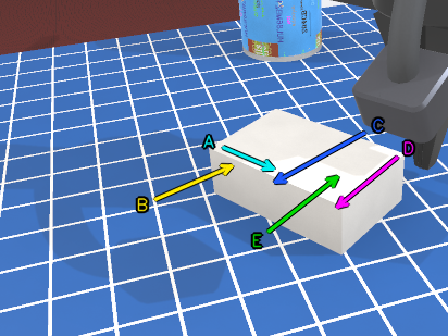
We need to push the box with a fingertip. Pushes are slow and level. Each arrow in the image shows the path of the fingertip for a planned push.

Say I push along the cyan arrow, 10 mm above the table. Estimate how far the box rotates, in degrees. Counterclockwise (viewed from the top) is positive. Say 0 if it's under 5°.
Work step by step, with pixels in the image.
The push goes from (223, 147) to (272, 168).
In the image, it goes mostly right.
The center of mass is at (305, 174). Projected to the push's height, it's at (305, 183).
The push's line passes through the center of mass.
Pushing right, through the center of mass, slides it with almost no turn.
Answer: 0
